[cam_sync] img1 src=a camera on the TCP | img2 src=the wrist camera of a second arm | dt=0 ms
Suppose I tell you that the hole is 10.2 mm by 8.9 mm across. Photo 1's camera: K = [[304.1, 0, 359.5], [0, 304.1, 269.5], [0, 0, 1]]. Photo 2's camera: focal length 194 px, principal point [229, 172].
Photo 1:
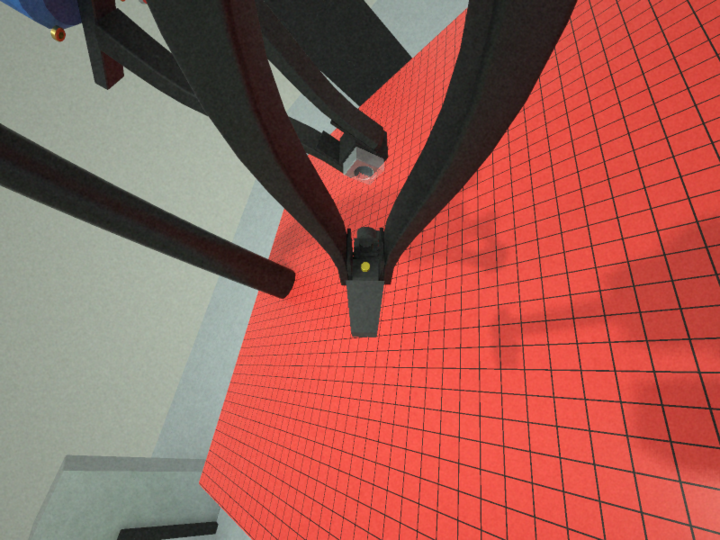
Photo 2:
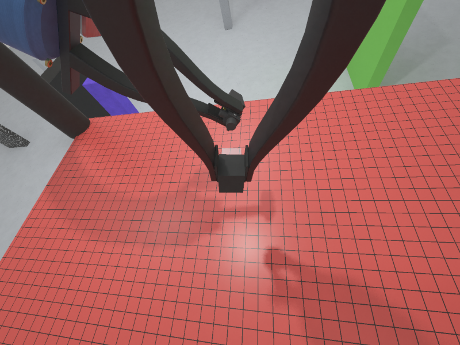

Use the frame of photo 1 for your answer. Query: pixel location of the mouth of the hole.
[363, 173]

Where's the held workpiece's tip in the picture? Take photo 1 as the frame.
[366, 231]

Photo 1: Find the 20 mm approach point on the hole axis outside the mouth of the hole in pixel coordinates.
[364, 208]

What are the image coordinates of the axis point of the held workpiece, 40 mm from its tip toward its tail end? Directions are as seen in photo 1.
[364, 324]

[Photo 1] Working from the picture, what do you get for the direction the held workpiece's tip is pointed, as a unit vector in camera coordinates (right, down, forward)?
[0.03, -0.93, 0.36]

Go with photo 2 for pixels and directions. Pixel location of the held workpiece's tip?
[231, 126]

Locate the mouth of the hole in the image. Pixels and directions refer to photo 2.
[231, 155]

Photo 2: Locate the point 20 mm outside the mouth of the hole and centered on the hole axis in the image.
[231, 135]

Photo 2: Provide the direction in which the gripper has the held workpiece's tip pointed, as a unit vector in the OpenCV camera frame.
[-0.07, 0.79, -0.61]

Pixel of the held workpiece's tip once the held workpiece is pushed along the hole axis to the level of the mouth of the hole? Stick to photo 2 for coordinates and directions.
[230, 156]

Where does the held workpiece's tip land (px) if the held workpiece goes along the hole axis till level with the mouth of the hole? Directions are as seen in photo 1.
[365, 172]

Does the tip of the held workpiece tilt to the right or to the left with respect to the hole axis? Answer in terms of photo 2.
Left

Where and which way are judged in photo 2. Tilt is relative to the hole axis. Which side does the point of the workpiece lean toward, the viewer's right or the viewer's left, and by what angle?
The viewer's left, 3°

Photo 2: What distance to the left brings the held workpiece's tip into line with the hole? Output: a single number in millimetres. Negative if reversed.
-0.6

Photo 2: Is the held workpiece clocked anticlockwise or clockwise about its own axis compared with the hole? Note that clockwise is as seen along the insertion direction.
Anticlockwise
